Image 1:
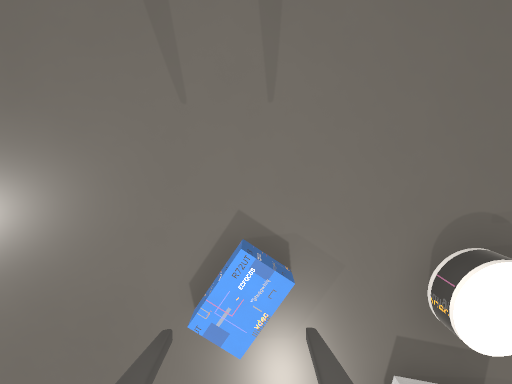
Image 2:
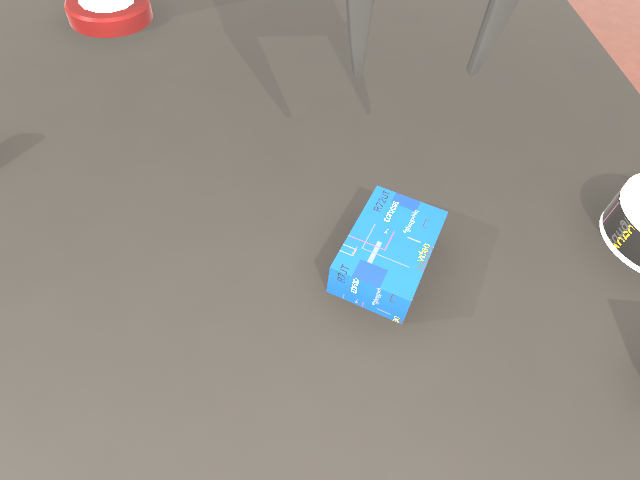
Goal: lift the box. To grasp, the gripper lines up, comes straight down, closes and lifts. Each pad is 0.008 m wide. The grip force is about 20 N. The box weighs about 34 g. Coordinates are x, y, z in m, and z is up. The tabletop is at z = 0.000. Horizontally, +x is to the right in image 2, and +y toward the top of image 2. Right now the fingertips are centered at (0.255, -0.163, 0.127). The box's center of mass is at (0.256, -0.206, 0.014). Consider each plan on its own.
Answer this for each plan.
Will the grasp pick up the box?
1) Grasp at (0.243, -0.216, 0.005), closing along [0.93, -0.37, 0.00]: No
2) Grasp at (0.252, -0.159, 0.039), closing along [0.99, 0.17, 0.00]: No
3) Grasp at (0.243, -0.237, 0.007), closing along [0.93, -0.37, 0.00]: Yes
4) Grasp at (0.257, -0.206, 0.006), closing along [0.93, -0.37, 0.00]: Yes
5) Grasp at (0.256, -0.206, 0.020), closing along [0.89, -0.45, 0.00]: Yes
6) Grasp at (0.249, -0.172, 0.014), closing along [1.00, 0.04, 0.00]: No
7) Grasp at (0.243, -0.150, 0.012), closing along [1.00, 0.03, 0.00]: No
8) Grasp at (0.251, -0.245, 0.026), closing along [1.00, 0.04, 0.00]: No
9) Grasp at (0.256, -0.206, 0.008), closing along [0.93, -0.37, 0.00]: Yes
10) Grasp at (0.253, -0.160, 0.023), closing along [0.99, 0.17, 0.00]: No
